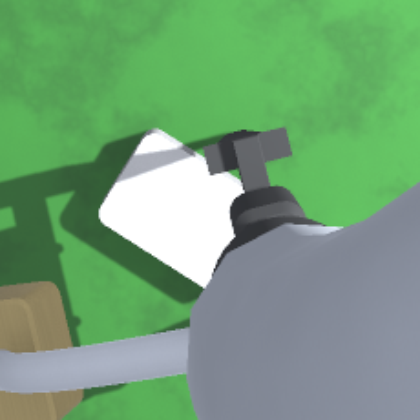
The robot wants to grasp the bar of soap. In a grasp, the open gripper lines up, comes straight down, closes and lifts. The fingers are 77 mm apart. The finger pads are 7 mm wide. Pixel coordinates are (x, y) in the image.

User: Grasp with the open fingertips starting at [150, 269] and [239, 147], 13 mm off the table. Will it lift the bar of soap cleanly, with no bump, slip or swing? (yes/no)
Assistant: yes
